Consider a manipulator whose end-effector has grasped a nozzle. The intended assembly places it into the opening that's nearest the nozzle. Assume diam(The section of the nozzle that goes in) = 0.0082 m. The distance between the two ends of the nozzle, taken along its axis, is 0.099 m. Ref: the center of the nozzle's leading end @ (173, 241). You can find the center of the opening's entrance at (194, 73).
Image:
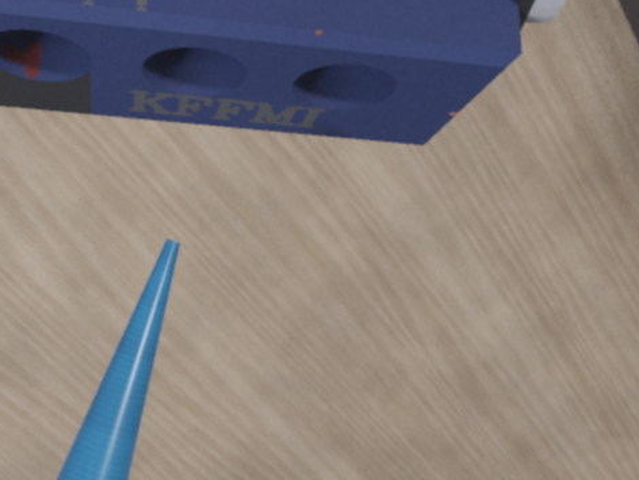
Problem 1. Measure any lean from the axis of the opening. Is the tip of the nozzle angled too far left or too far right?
Too far right

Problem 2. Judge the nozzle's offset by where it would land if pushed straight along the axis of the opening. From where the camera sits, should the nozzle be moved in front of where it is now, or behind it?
behind

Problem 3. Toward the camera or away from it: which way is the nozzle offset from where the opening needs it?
Toward
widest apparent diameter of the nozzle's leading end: 14 px
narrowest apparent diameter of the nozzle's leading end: 1 px
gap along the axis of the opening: 22.4 mm
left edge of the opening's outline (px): (141, 69)
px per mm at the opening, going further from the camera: 3.6
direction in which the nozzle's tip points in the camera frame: [0.31, -0.94, 0.15]
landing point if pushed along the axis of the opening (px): (184, 63)

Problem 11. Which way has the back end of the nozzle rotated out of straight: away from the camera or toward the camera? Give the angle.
Away from the camera, 9.1°

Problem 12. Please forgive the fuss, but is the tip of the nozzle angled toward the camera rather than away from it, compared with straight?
Yes
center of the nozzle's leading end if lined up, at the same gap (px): (184, 247)
